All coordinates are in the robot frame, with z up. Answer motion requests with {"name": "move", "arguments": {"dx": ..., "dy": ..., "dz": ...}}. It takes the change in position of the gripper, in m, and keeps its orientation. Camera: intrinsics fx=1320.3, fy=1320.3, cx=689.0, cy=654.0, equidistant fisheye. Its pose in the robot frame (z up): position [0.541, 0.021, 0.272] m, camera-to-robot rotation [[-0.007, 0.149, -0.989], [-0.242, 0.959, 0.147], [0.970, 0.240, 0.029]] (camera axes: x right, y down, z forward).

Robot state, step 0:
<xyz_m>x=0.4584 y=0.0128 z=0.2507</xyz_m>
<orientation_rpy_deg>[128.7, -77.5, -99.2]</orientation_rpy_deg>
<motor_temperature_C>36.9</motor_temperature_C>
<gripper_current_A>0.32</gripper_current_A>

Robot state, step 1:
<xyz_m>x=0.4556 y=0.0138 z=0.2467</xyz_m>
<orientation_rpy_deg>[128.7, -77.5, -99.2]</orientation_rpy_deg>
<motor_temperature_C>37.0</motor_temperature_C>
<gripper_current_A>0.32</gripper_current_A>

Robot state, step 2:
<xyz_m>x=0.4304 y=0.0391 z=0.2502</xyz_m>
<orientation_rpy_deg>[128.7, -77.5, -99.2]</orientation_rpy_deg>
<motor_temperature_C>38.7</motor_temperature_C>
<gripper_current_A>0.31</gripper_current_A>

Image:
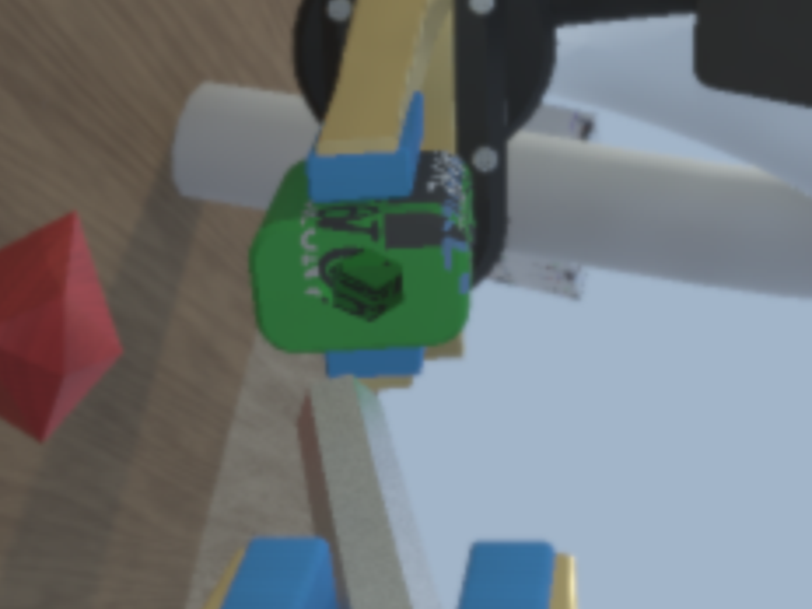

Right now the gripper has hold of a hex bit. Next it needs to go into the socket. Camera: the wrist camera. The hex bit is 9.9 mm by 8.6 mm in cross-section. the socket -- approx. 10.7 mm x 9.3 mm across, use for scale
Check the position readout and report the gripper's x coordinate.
0.4304 m

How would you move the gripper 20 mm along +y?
{"name": "move", "arguments": {"dx": 0.0000, "dy": 0.0200, "dz": 0.0000}}

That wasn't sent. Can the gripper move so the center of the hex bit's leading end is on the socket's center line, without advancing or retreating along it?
{"name": "move", "arguments": {"dx": 0.0020, "dy": -0.0041, "dz": 0.0006}}
